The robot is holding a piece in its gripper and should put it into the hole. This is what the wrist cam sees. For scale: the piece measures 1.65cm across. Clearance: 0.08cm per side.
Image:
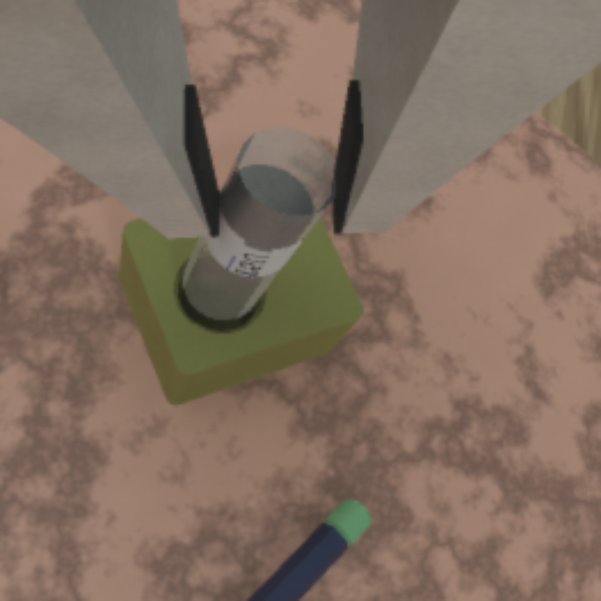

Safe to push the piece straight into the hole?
Not yet. Tilt the piece's upper end 3.6° left, pivoting on its tip. Then slide it straight in.
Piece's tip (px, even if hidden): (220, 285)
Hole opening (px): (220, 290)
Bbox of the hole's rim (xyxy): [178, 253, 261, 329]
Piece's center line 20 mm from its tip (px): (244, 245)
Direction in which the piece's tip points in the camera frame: [-0.28, 0.13, 0.95]
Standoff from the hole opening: 1.6 mm
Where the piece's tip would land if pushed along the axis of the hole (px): (219, 288)
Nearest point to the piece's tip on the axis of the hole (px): (221, 287)
